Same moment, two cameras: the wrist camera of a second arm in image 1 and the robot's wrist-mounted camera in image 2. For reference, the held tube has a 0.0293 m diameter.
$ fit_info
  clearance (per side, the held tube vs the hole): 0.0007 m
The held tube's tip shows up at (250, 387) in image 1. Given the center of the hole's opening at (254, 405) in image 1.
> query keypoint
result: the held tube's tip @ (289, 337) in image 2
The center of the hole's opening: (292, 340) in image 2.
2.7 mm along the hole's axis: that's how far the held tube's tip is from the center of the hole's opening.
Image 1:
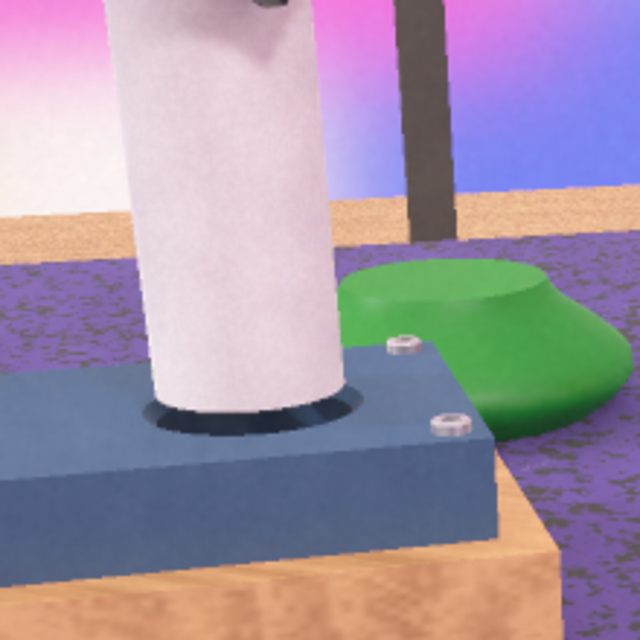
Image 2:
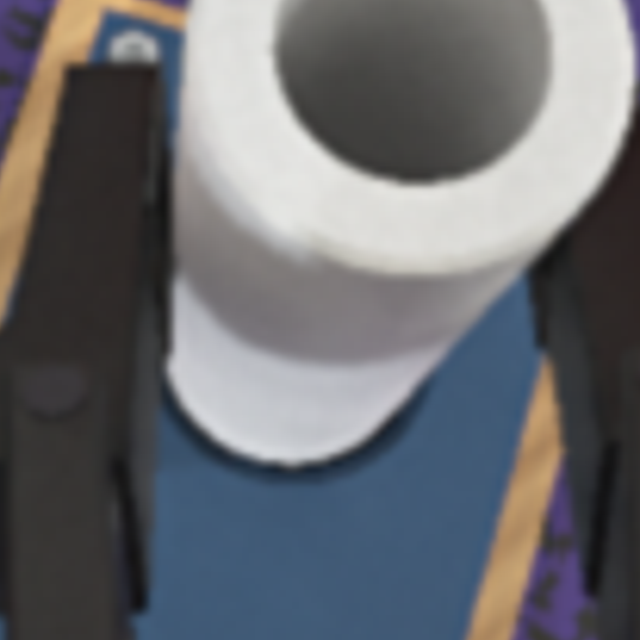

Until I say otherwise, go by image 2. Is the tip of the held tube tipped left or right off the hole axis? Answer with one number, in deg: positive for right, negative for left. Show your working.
Tip at (289, 337)
50 mm back along its center line: (330, 243)
If it were straight, that would be at (331, 243)
The difference has a component of 1.8 px left
At about 10.83 px/mm, that's 1.8 / 10.83 = 0.2 mm
Its back end leans asin(0.2 / 50) = 0° that way
So: 0
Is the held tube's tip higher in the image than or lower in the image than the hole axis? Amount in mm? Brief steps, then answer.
Tip at (289, 337), hole at (292, 340)
Gap along the axis ≈ 2.7 mm
Pushed straight in, it lands at (287, 341)
Its miss has a component of 0.2 px down in the image
Scale that way ≈ 8.35 px/mm
Offset = 0.2 / 8.35 = 0.0 mm
So: 0.0 mm
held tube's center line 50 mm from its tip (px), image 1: (213, 46)
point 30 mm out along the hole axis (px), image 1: (232, 208)
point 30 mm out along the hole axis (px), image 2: (316, 291)
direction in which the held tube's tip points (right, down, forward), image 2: [-0.06, 0.24, 0.97]
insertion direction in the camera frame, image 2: [-0.06, 0.24, 0.97]
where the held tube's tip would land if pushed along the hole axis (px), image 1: (252, 404)
